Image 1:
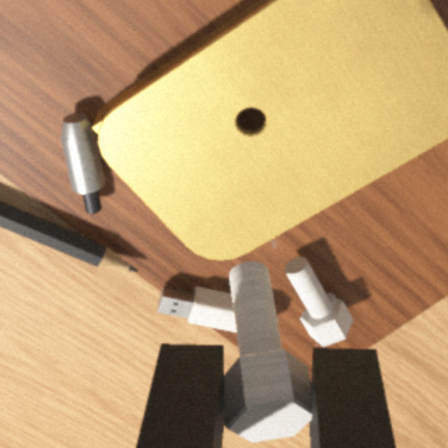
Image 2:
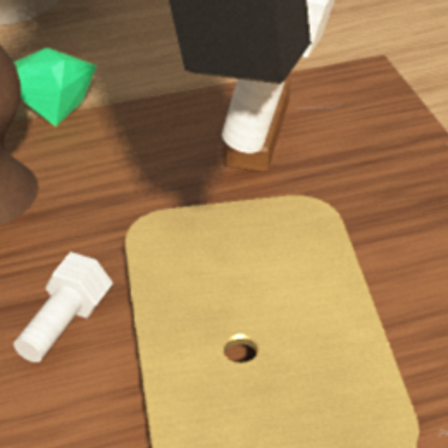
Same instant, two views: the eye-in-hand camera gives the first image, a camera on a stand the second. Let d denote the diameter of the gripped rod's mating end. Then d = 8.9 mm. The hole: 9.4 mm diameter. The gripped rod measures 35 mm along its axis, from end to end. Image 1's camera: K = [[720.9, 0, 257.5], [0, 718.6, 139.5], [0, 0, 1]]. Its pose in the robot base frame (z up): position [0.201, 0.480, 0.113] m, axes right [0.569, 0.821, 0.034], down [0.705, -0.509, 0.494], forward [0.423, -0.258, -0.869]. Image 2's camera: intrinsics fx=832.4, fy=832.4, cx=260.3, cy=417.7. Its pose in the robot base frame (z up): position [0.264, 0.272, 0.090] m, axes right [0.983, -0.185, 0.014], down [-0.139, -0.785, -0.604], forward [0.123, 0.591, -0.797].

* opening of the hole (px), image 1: (251, 121)
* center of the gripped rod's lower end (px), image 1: (249, 273)
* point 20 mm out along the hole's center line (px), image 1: (253, 155)
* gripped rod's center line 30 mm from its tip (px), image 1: (268, 398)
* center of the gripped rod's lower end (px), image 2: (243, 138)
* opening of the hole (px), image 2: (240, 349)
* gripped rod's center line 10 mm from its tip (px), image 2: (256, 96)
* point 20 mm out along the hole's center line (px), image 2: (240, 297)
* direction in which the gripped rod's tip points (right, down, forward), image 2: [-0.28, 0.57, 0.77]
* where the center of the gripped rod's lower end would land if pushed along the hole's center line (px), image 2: (243, 356)
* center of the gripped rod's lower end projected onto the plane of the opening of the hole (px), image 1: (243, 127)

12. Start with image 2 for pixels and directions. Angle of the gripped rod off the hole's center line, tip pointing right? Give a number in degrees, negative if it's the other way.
-15

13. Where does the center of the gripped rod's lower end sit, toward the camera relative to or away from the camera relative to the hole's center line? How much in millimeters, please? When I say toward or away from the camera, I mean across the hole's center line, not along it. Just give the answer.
toward, 2.9 mm

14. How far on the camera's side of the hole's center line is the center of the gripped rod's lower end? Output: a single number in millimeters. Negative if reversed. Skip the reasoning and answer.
2.9

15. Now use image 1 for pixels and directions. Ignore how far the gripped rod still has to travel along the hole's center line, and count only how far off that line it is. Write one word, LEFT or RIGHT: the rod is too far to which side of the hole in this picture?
LEFT
